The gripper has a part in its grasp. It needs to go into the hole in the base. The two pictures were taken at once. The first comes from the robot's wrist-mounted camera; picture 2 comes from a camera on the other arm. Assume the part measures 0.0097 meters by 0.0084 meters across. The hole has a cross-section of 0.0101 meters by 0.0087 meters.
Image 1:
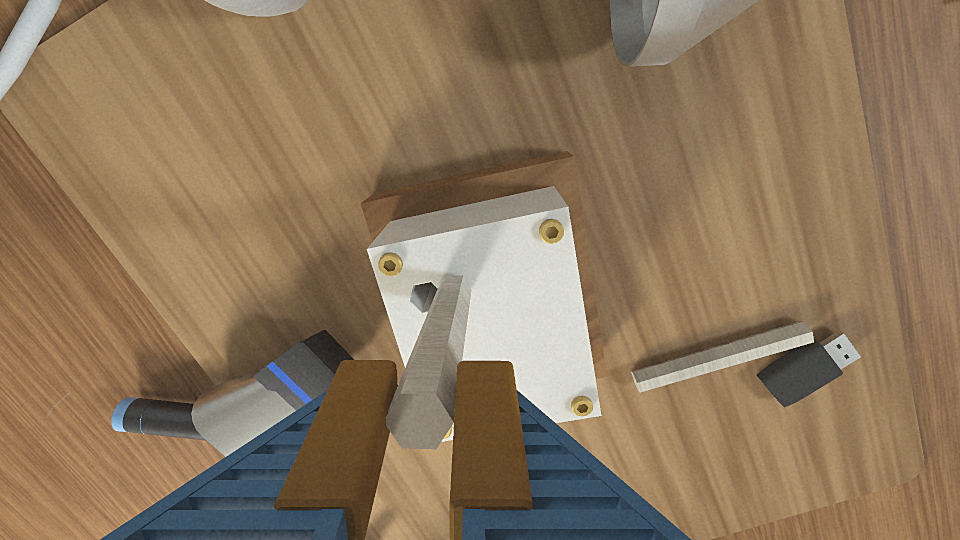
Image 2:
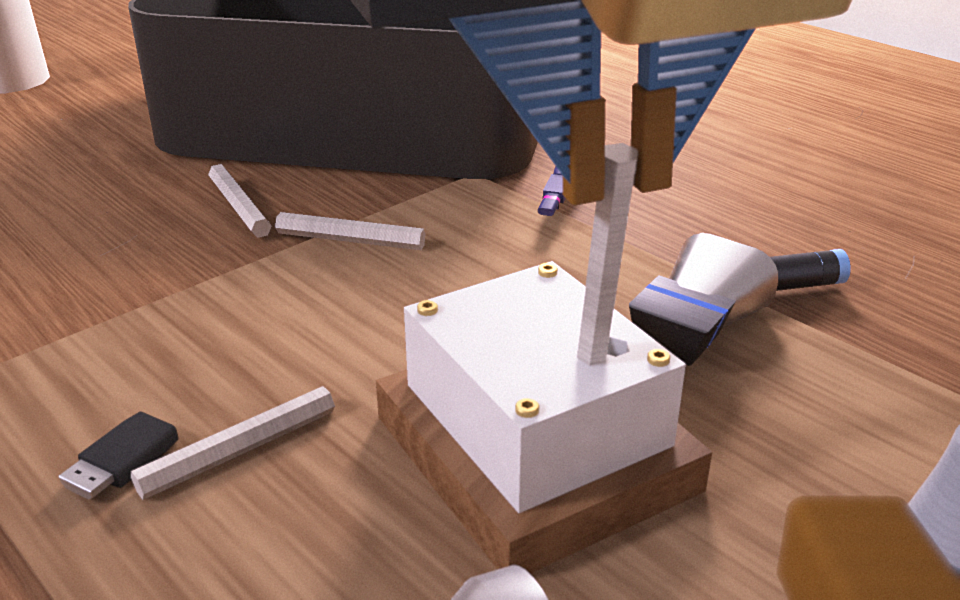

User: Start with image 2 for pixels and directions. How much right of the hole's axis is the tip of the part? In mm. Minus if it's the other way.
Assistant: -6
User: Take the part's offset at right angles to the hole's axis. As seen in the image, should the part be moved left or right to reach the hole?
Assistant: Right
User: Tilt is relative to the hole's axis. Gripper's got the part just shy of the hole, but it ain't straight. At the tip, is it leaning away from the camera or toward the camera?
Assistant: Away
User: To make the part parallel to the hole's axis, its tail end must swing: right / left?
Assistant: left
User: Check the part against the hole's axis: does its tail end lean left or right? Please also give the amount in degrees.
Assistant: right, 2.9°
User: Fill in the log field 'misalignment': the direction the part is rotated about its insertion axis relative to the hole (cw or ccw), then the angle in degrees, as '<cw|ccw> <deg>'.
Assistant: cw 13.4
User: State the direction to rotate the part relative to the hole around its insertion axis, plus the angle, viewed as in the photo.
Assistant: counterclockwise, 13.4°
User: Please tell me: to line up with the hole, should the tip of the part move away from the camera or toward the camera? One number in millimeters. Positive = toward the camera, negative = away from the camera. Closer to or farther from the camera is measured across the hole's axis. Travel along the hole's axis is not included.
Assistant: -6
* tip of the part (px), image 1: (454, 289)
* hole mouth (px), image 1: (426, 297)
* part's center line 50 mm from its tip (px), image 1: (433, 365)
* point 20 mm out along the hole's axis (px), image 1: (415, 330)
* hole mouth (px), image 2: (613, 346)
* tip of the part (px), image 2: (591, 354)
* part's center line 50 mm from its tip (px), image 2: (611, 212)
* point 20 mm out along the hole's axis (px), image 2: (618, 288)
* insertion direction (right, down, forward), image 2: [0.00, 0.84, 0.54]
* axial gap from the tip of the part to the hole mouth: 1 mm
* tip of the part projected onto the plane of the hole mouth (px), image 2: (591, 356)
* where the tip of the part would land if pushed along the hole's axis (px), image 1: (454, 289)
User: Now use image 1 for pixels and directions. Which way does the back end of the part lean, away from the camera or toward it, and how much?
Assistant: Toward the camera, 7.5 degrees.
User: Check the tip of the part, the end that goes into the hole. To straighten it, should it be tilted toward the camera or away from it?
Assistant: Toward the camera
